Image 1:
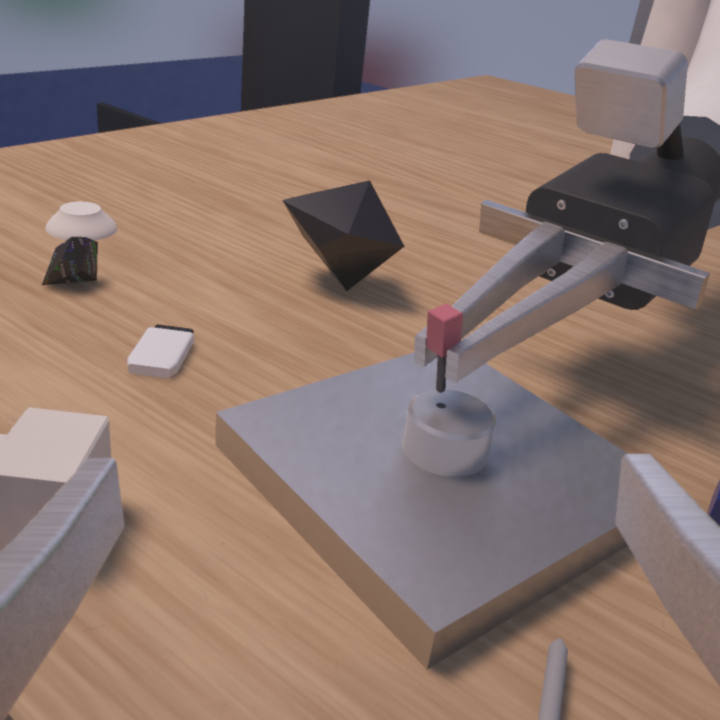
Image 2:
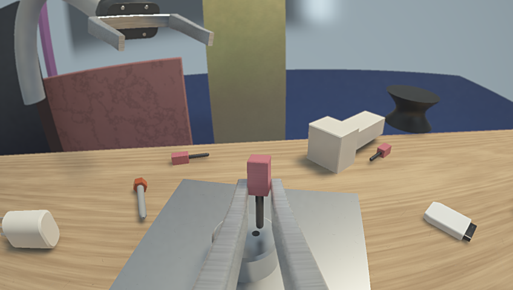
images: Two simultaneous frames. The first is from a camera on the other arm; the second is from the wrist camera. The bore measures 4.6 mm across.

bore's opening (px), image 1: (441, 405)
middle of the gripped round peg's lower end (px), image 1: (440, 391)
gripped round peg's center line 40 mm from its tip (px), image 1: (445, 314)
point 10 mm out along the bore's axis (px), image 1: (444, 386)
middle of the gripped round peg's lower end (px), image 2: (259, 228)
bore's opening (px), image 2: (255, 233)
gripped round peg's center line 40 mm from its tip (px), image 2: (259, 160)
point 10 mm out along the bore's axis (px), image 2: (255, 220)
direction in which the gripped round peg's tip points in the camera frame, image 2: [0.01, 0.95, 0.32]
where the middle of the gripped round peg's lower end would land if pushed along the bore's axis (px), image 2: (260, 234)
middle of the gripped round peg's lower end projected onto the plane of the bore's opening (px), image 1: (438, 402)
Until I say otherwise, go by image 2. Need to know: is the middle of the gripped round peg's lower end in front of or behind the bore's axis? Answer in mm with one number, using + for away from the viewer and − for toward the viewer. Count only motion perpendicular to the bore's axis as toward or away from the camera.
-1.3
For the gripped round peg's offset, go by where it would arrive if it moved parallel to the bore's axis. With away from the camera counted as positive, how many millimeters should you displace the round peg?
1.3 mm
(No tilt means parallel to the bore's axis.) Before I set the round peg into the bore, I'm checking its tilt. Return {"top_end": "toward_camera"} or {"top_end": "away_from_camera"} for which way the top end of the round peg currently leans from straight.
{"top_end": "away_from_camera"}
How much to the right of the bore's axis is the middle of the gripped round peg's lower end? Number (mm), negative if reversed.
2.3
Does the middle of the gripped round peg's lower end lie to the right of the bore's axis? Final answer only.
yes
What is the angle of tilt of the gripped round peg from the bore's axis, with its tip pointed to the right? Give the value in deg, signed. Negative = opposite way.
-1
